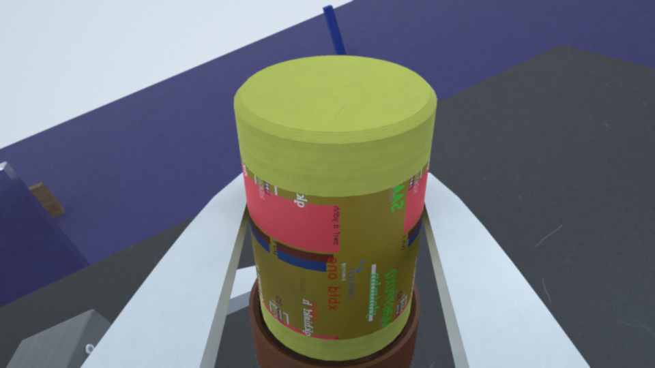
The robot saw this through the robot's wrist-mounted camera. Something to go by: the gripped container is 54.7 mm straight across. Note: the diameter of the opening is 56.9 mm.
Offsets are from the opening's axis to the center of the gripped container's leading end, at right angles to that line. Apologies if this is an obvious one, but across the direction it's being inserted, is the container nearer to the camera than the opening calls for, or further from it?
nearer
